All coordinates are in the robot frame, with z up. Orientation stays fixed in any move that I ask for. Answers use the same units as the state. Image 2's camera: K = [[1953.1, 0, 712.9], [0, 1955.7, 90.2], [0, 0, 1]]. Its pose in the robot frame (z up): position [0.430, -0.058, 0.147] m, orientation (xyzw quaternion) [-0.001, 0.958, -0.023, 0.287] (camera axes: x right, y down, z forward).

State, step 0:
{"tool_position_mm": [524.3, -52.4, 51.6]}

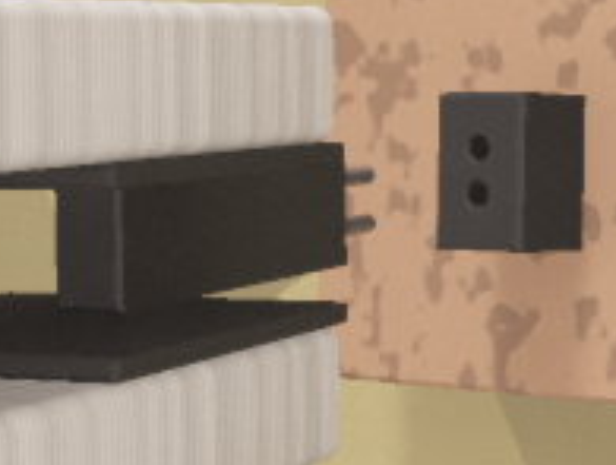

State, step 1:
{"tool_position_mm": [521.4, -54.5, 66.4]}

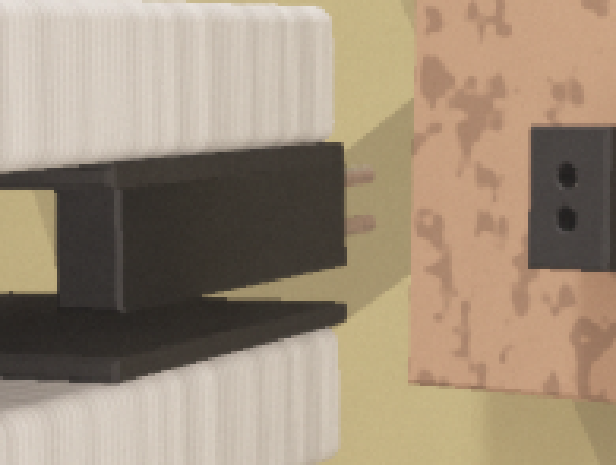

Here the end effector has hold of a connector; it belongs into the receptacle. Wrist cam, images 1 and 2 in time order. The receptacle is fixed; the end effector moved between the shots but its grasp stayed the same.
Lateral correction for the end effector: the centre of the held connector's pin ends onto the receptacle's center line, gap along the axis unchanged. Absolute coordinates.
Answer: [521.4, -54.6, 66.4]
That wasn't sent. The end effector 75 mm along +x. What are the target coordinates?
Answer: [596.4, -54.5, 66.4]
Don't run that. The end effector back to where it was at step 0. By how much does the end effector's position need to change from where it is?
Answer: [2.9, 2.1, -14.8]
